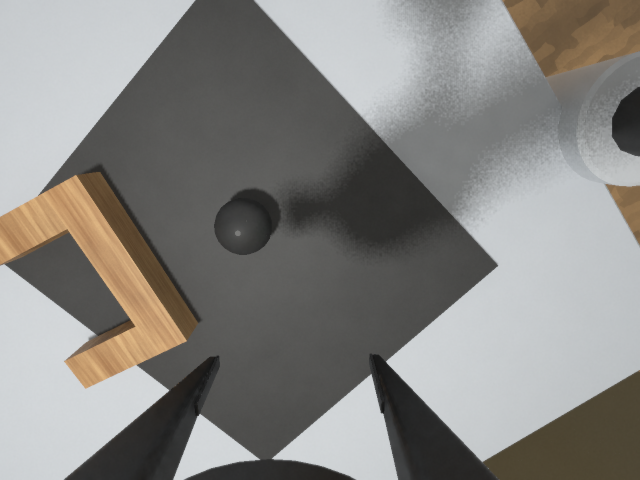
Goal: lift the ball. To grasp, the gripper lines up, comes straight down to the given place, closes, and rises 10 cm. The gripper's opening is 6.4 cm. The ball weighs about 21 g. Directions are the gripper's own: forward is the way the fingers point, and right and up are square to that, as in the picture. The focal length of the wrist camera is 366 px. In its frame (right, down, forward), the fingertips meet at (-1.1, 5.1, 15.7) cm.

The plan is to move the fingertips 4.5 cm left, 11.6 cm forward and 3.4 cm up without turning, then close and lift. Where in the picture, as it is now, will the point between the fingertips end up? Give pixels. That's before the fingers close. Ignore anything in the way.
(239, 223)

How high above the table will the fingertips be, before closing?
2.4 cm

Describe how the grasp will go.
It's held firmly, and lifts cleanly.
